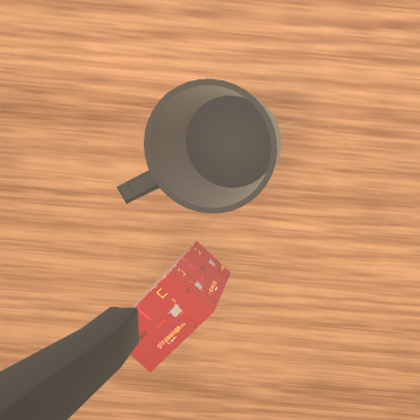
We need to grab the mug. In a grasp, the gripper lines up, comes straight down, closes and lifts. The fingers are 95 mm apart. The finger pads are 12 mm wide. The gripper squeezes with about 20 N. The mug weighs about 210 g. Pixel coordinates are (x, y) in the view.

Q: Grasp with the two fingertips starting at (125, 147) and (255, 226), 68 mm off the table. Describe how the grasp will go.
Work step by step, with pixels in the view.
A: Way in: clear.
The fingers overlap it by 23 mm from their tips.
Width at the pads: 50 mm
Once gripped, the pads press on it head-on.
Weight: about 210 g
Center of mass: (216, 148), 27 mm horizontally from the middle of where it's gripped
The pads can hold that.
Answer: It's held firmly, and lifts cleanly.
